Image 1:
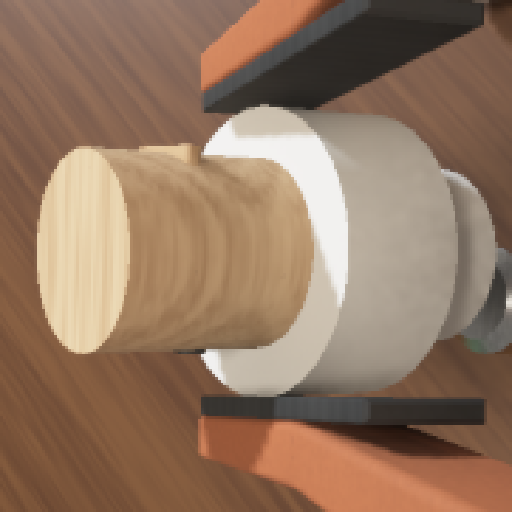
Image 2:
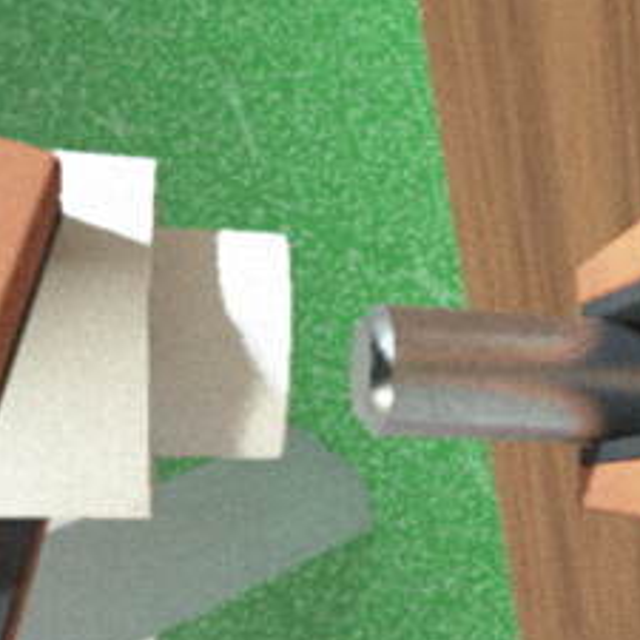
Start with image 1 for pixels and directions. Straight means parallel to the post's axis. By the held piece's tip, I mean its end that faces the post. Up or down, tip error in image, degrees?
Up 4°

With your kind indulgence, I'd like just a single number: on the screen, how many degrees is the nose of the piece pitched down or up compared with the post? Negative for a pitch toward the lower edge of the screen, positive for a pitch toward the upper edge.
+4°

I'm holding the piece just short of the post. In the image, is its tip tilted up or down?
Up

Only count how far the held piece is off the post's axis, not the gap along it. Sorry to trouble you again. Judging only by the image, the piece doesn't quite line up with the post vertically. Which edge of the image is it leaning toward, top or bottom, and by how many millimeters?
Top, 5.4 mm

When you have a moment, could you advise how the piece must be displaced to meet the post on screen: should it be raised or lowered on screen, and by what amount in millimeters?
Lowered, 5.4 mm
